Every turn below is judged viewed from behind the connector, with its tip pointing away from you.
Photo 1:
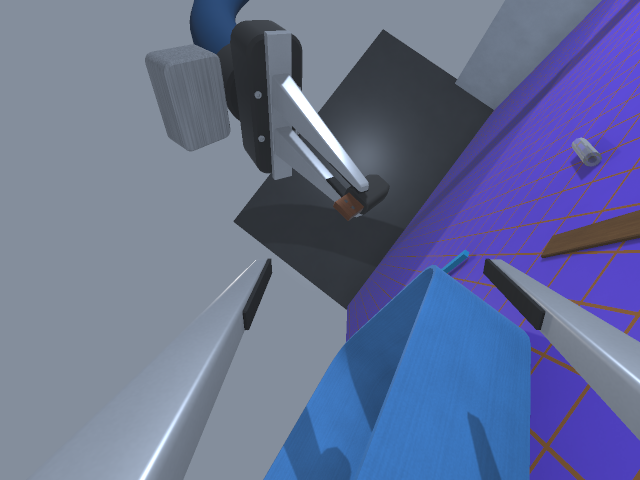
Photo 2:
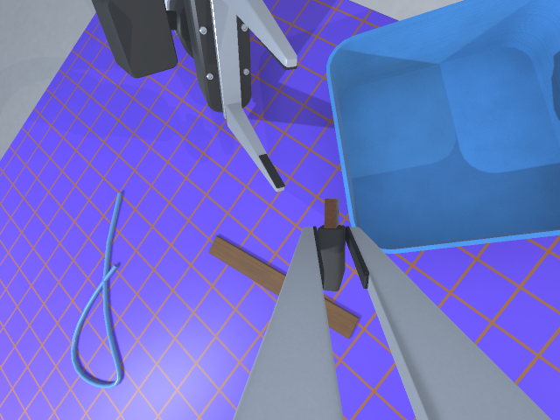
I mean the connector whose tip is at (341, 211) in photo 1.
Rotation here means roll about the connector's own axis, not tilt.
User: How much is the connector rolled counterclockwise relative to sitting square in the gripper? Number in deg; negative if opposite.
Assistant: 15.6

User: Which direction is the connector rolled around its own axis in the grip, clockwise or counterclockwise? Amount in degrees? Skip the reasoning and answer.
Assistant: Counterclockwise, 15.6°
